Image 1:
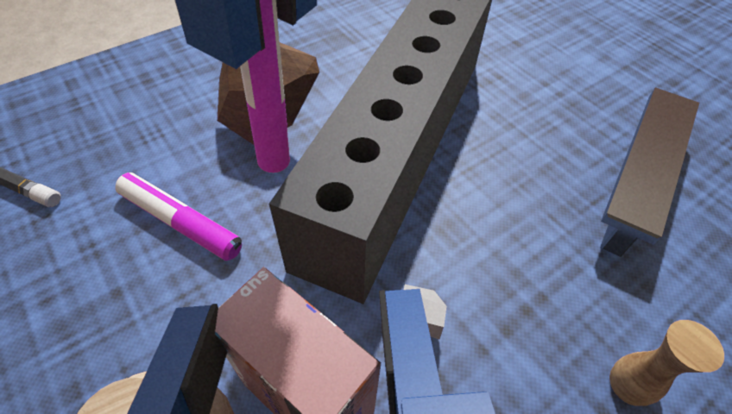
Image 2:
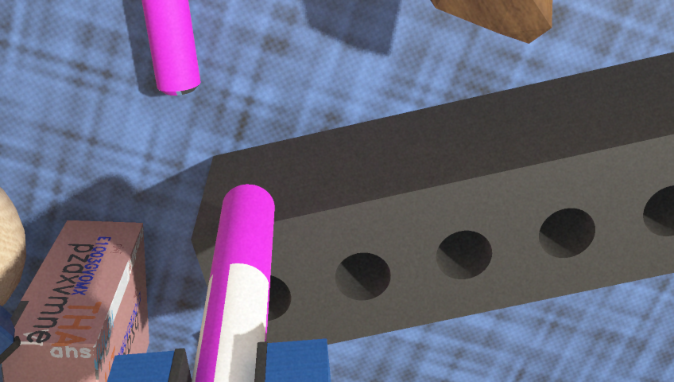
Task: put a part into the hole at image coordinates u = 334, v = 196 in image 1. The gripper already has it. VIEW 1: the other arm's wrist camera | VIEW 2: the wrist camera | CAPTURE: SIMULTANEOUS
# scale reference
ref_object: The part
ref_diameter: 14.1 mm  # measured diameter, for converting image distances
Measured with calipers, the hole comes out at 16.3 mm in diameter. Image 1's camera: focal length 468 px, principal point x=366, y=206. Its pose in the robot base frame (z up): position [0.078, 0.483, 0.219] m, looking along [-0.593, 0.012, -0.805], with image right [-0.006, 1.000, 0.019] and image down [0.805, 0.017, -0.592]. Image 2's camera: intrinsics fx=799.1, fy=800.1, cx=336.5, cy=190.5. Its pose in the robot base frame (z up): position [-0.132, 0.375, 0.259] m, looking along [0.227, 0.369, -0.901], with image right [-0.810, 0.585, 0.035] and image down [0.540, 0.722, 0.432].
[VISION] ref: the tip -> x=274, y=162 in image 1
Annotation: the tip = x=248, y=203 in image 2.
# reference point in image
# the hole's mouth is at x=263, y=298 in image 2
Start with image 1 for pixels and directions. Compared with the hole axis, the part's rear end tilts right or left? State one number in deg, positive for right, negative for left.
3
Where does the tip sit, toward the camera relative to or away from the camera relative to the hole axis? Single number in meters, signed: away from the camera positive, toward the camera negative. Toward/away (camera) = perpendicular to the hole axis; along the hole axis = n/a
0.022
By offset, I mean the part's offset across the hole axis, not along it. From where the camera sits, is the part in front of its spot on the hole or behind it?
behind
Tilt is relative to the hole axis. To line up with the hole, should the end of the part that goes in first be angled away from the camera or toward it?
toward
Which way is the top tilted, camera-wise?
Toward the camera.
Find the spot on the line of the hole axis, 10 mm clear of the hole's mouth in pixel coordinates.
x=333, y=181
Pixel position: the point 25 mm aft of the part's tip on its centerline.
x=268, y=123
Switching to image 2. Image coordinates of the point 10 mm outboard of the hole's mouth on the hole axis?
x=261, y=317
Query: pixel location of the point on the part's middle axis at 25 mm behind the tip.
x=242, y=254
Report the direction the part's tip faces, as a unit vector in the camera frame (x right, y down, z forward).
[-0.04, -0.49, 0.87]
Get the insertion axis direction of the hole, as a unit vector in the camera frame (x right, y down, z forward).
[-0.03, -0.43, 0.90]
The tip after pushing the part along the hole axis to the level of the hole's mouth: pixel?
x=249, y=200
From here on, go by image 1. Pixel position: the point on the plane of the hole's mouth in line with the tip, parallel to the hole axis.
x=274, y=166
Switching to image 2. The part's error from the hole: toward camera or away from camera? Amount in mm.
Toward camera, 31 mm.
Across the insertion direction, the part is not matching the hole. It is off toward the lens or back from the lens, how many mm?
Toward the lens, 31 mm.
